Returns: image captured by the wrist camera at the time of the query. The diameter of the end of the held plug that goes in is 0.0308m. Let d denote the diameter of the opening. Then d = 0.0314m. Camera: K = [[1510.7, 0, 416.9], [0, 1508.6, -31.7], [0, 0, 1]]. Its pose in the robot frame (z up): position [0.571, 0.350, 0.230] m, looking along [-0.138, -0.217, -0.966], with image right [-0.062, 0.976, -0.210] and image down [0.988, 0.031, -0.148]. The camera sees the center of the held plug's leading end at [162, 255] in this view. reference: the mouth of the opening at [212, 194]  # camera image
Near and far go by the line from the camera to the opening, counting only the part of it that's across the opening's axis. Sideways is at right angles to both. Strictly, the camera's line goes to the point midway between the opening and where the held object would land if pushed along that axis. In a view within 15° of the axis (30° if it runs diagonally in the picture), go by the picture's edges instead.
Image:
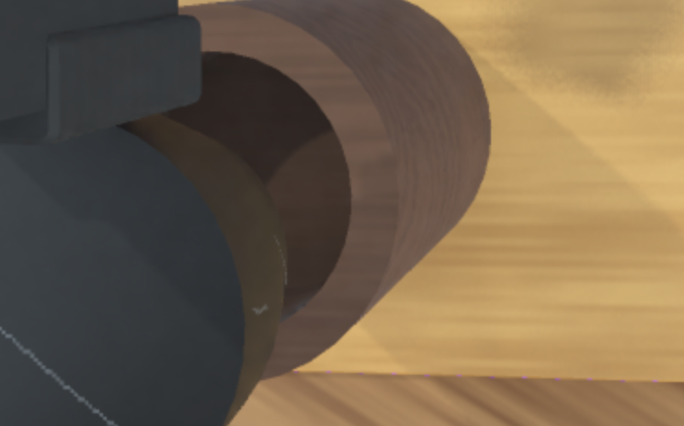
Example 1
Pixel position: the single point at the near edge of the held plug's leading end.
[273, 200]

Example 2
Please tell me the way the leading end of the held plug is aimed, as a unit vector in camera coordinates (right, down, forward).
[0.21, -0.01, 0.98]

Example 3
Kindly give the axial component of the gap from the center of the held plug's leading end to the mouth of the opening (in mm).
23.5

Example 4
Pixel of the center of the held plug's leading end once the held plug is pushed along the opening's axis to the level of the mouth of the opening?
[243, 212]

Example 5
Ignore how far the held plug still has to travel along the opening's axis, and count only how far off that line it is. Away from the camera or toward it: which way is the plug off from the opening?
toward

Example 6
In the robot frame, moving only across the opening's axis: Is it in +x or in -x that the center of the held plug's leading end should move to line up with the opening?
-x

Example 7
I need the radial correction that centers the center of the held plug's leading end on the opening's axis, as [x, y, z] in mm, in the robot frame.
[-1.7, -3.6, 0.3]

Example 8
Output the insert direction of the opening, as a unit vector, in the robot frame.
[-0.16, -0.01, -0.99]
